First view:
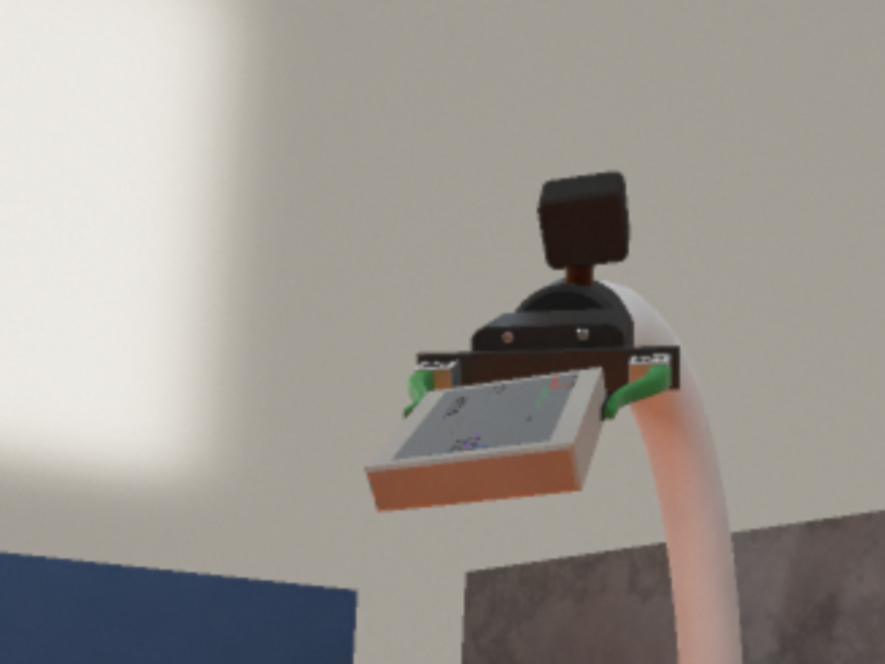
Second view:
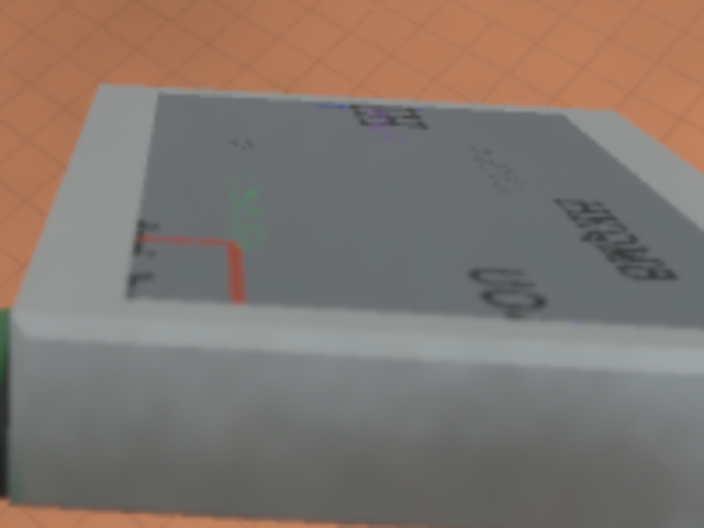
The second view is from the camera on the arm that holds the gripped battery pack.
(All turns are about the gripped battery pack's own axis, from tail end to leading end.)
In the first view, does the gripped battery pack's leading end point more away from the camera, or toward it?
Toward
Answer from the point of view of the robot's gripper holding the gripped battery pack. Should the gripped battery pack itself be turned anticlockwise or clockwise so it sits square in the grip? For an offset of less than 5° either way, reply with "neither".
Anticlockwise
